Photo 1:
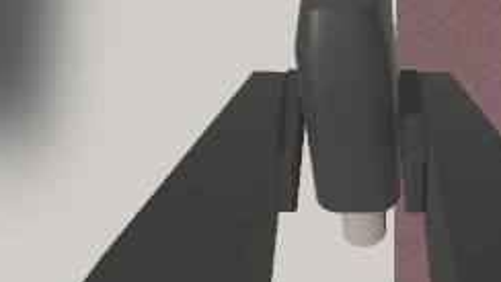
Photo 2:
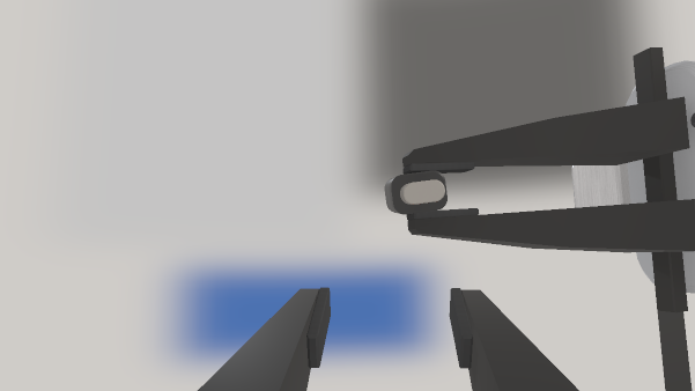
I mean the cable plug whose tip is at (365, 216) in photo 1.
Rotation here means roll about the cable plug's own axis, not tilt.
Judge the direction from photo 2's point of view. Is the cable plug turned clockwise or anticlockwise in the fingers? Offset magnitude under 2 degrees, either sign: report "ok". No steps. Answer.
anticlockwise
